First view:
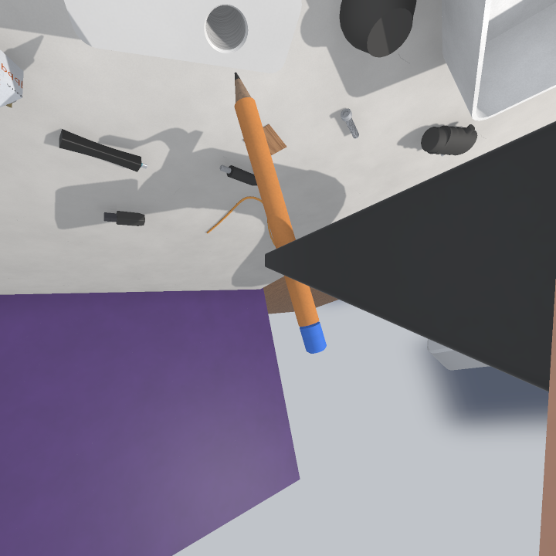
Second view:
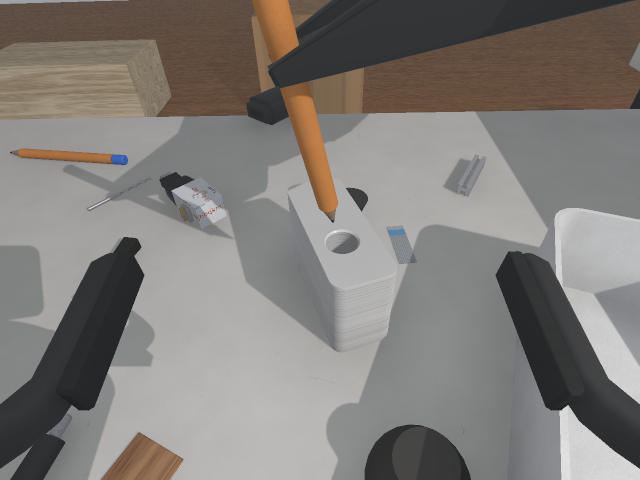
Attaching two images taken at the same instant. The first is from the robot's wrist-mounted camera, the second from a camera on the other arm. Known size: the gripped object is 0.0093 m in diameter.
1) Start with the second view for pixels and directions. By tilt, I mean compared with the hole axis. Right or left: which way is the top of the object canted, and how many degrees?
Left, 9 degrees

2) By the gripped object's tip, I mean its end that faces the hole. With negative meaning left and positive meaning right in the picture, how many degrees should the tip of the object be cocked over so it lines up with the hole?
-9°

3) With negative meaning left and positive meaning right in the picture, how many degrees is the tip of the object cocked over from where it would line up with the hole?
9°

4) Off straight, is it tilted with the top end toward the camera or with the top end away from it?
Top toward

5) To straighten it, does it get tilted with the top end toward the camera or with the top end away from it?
Top away

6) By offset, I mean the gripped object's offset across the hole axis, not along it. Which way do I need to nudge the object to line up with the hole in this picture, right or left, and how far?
Right, 4.5 mm

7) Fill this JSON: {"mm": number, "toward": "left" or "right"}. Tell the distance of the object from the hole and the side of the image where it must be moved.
{"mm": 4.5, "toward": "right"}

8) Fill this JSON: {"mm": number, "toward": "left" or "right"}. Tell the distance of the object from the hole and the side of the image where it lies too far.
{"mm": 4.5, "toward": "left"}

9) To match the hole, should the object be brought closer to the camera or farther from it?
Farther
